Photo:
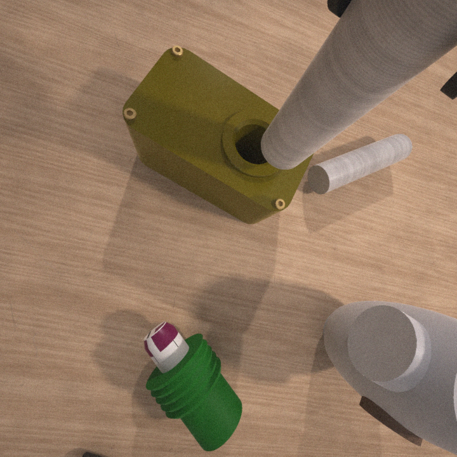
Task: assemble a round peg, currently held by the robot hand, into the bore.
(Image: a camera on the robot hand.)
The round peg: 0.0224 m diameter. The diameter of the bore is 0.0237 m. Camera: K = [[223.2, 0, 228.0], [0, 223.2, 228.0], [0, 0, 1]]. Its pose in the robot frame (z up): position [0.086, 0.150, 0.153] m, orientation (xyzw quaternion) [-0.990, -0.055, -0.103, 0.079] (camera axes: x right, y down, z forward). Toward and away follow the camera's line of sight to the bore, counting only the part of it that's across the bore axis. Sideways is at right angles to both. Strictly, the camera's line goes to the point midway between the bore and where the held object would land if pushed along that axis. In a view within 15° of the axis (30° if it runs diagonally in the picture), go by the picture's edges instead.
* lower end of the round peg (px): (283, 146)
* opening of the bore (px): (256, 142)
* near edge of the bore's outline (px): (244, 157)
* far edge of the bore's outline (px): (268, 127)
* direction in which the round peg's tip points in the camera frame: [-0.17, 0.08, 0.98]
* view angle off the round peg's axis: 33.6 degrees
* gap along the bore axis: 15 mm
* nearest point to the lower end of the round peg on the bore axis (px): (267, 125)
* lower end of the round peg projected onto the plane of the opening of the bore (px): (270, 160)
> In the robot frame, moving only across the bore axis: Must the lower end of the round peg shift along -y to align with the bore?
no
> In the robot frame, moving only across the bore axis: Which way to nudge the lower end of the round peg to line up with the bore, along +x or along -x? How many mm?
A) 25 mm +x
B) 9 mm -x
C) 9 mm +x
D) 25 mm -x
B
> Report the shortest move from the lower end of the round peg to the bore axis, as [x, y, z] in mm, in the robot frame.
[-8.7, 9.0, 0.0]
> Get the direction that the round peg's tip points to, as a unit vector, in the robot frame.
[0.03, 0.07, -1.00]
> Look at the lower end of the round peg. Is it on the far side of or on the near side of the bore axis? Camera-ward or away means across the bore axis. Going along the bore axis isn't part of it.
near side
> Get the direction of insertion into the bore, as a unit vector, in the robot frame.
[0.00, 0.00, -1.00]
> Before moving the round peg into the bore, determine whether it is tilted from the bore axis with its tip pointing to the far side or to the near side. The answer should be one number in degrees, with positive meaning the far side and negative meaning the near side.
4.5
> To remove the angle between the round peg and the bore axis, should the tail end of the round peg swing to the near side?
no
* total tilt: 4.5 degrees
